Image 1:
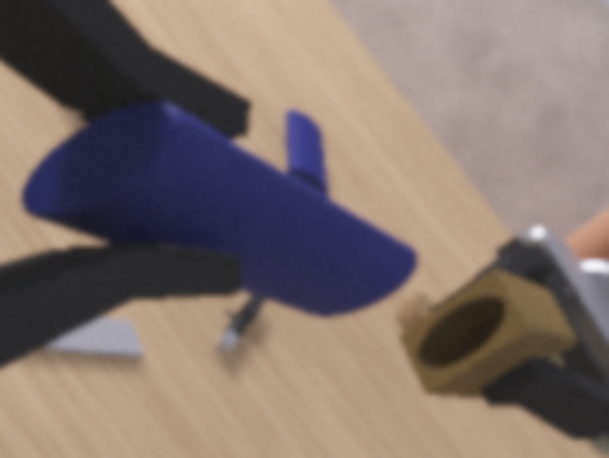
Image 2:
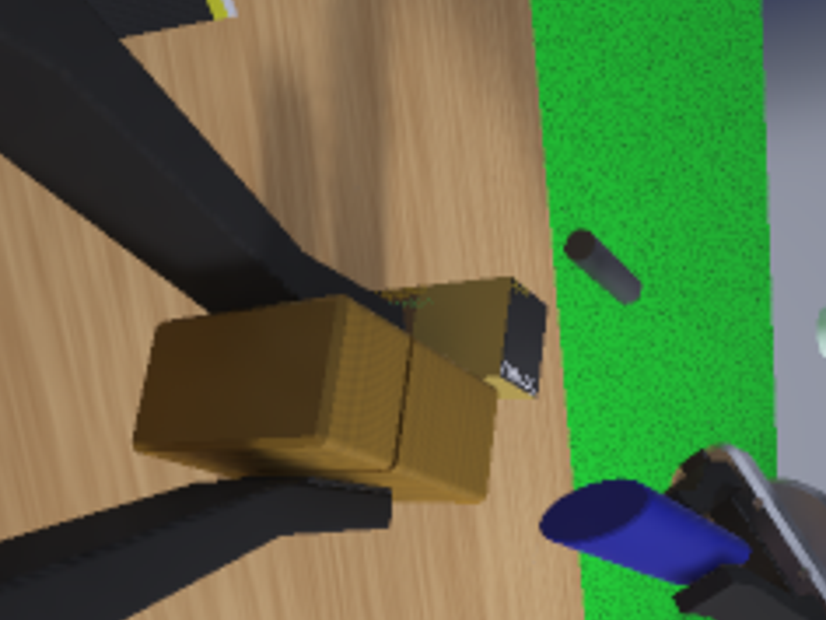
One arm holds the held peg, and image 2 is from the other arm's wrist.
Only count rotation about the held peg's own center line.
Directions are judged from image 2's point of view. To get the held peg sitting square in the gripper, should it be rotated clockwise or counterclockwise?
Counterclockwise
